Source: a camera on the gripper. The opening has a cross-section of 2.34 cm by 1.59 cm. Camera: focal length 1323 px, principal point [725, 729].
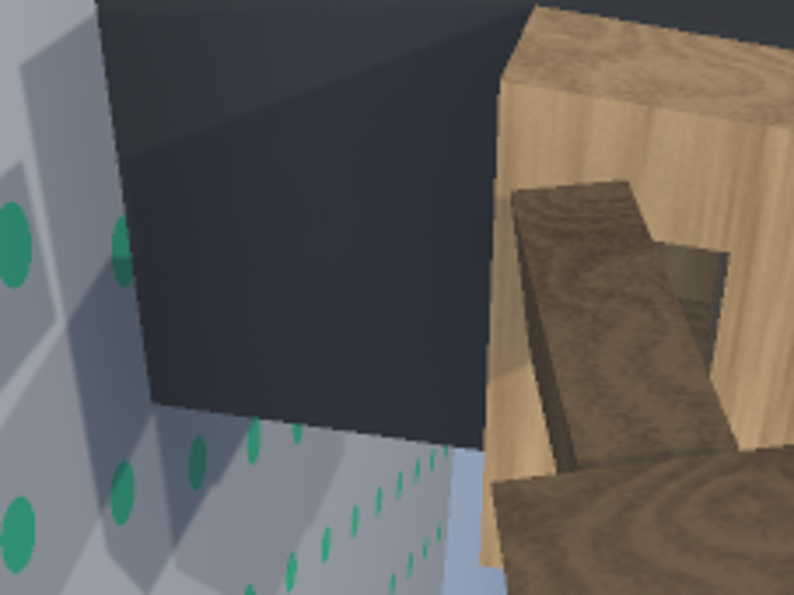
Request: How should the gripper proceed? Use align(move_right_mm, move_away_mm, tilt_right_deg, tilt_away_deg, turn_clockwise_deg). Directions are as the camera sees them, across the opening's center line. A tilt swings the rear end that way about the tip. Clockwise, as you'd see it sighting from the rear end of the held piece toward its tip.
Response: align(13.6, 8.6, -13, 0, 10)
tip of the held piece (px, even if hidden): [576, 267]
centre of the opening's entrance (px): [664, 321]
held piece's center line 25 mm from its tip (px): [602, 353]
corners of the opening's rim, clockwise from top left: [619, 235], [730, 252], [706, 401], [603, 385]
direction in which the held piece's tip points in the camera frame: [-0.21, -0.67, 0.71]
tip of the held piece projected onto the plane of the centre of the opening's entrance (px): [581, 246]
